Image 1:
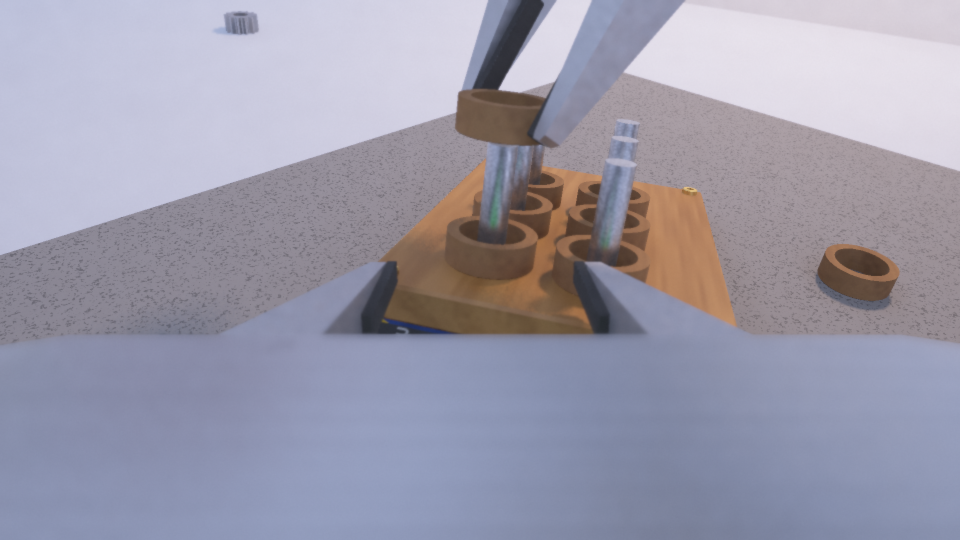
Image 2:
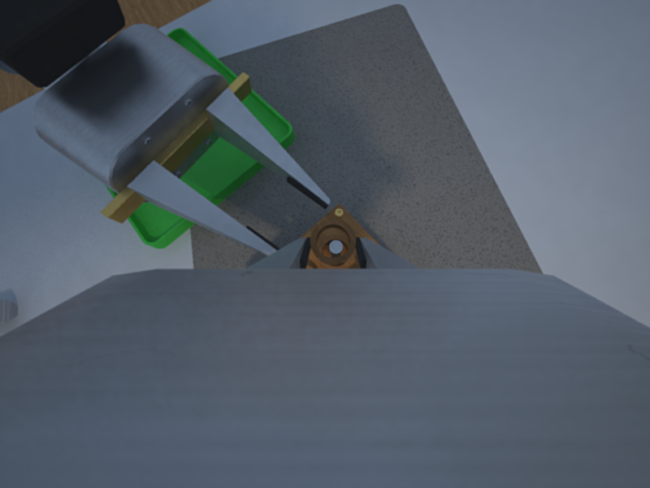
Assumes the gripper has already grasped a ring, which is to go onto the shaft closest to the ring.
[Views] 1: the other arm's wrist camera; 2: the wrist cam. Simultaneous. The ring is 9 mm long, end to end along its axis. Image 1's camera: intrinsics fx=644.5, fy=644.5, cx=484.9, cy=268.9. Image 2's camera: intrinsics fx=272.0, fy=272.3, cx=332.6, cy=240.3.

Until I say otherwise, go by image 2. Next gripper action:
It's lined up and straight, so guide it straight on.

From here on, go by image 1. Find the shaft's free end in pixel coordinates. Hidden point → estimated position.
[503, 143]

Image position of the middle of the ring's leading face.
[503, 133]

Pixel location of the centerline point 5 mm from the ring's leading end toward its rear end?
[506, 113]

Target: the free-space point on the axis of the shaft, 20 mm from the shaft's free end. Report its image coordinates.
[513, 62]

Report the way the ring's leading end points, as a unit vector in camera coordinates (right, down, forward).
[-0.11, 0.91, 0.40]

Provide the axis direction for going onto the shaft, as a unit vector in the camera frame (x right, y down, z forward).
[-0.11, 0.91, 0.41]

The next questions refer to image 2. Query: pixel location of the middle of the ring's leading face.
[333, 243]

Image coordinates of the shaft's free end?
[336, 246]

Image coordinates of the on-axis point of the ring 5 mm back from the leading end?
[333, 241]

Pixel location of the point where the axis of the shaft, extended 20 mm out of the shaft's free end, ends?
[336, 240]

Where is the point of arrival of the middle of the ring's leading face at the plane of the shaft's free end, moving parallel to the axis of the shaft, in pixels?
[333, 244]

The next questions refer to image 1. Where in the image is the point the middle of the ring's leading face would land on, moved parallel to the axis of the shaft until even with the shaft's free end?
[502, 145]
